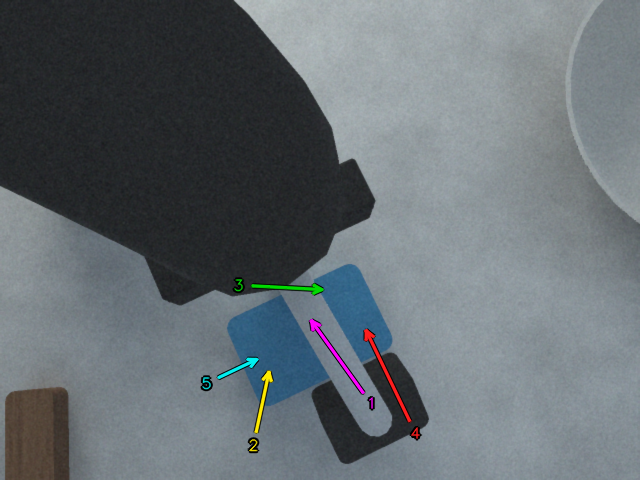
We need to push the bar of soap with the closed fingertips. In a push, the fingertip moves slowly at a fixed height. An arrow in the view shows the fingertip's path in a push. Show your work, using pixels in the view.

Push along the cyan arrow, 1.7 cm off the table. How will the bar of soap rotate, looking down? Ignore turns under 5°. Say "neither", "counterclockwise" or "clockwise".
Center of mass: (310, 334)
Path: (218, 377) to (256, 359)
The line of the push goes through the center of mass.
That leaves almost no lever to turn it.
Answer: neither
